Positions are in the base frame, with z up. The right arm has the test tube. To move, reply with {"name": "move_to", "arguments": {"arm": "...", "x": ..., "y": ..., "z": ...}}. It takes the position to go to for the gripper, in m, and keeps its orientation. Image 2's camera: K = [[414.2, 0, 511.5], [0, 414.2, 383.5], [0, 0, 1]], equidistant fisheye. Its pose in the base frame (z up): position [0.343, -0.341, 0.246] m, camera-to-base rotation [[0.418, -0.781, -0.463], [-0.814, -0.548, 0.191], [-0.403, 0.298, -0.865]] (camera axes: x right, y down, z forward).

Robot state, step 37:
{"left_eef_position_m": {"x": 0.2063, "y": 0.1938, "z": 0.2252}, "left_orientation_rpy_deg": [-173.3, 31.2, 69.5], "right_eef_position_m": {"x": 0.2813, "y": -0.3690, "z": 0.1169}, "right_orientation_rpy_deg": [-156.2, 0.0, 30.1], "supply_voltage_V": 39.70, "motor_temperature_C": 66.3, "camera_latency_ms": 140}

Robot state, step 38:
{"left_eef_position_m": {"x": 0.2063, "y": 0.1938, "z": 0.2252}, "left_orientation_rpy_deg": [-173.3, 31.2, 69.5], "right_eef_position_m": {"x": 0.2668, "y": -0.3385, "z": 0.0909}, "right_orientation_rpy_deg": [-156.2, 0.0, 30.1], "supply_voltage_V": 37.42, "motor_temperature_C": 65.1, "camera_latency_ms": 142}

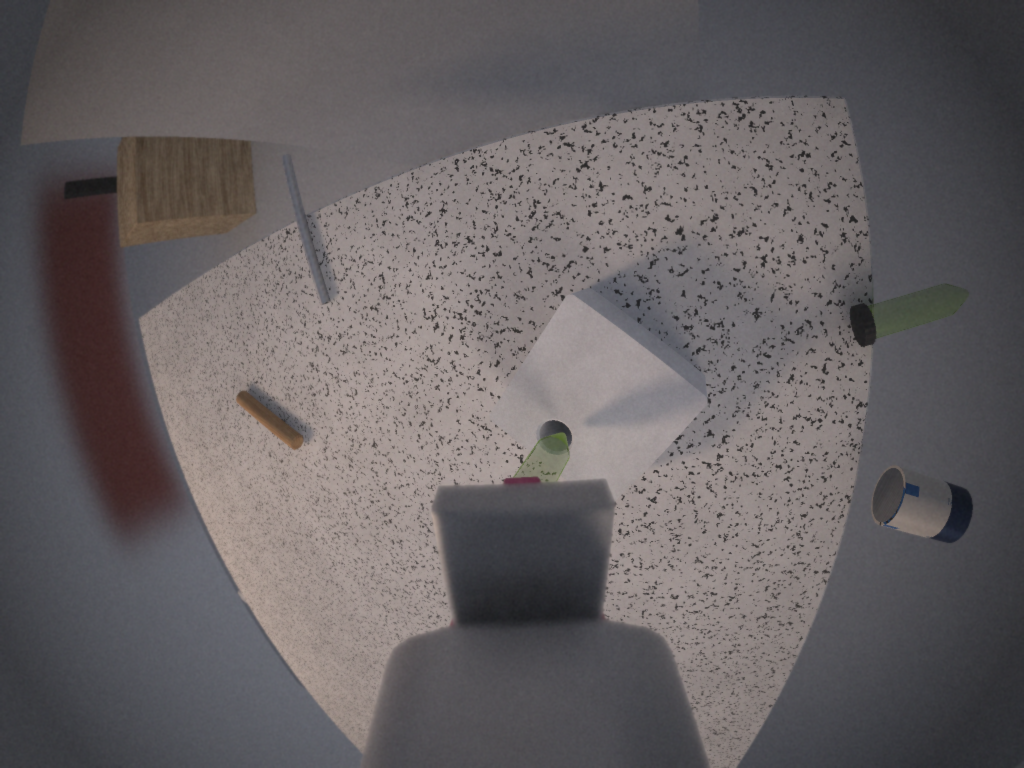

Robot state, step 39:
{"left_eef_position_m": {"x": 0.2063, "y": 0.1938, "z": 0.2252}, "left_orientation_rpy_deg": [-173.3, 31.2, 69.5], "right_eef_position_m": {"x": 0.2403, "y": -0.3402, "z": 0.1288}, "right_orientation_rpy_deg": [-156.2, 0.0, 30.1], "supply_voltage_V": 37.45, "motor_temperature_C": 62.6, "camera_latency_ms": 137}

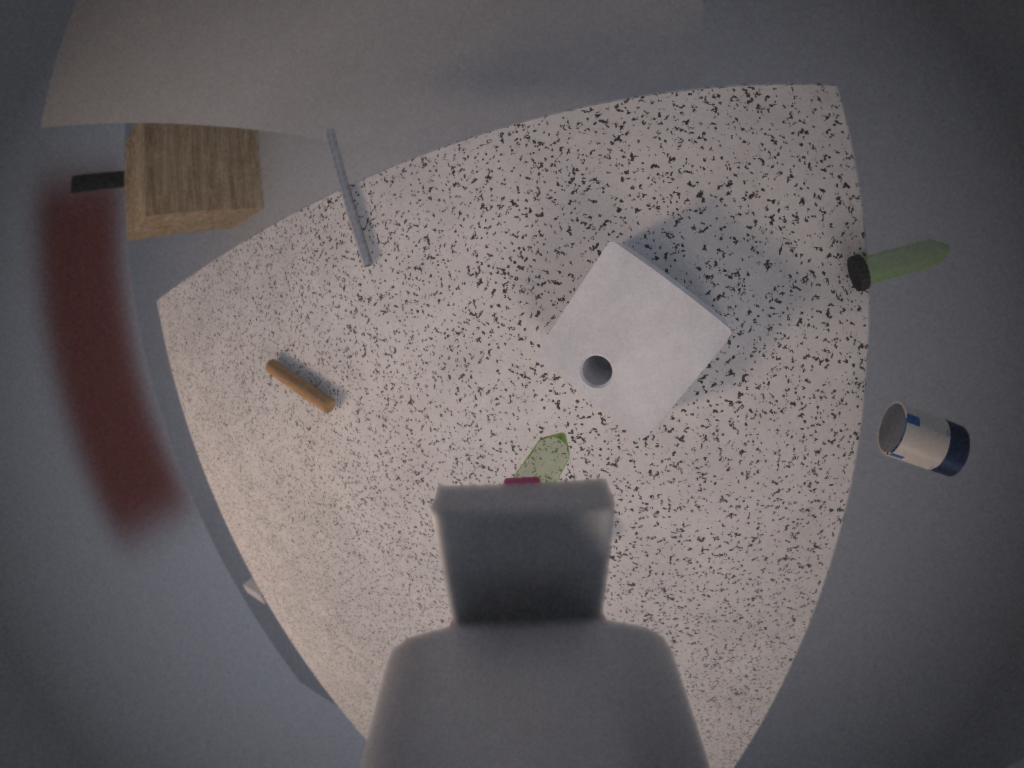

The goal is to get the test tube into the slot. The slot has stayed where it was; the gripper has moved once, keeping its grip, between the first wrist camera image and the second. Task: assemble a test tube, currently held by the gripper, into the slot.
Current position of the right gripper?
{"x": 0.2403, "y": -0.3402, "z": 0.1288}

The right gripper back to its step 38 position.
{"name": "move_to", "arguments": {"arm": "right", "x": 0.2668, "y": -0.3385, "z": 0.0909}}
